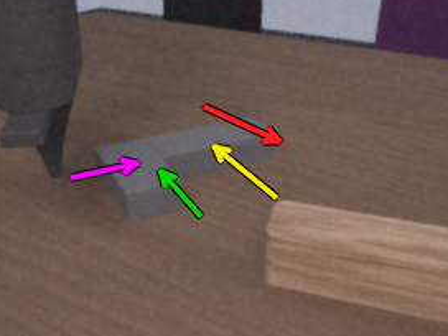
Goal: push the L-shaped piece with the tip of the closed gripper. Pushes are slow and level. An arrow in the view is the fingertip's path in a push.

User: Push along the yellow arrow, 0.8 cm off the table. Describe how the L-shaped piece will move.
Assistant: It slides, and turns counterclockwise by about 20° (seen from above).
